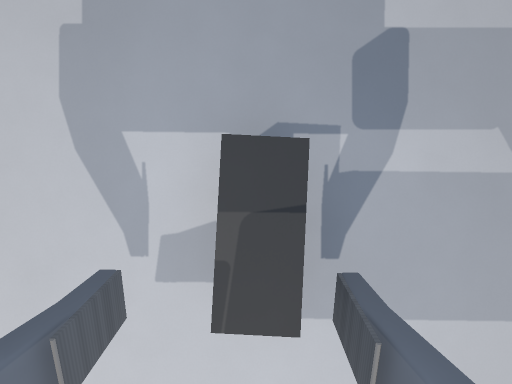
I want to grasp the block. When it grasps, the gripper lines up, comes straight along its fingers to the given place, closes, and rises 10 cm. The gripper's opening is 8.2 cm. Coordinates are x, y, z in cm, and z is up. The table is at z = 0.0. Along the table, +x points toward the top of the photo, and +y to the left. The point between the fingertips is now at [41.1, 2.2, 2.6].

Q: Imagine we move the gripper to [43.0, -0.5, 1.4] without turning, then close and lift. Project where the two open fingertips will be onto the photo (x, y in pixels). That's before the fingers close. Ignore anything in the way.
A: [198, 238] and [386, 241]

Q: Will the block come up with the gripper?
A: Yes

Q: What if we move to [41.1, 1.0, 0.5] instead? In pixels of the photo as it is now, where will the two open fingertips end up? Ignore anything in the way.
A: [171, 277] and [346, 280]

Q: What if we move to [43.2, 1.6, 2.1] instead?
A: [143, 236] and [343, 239]
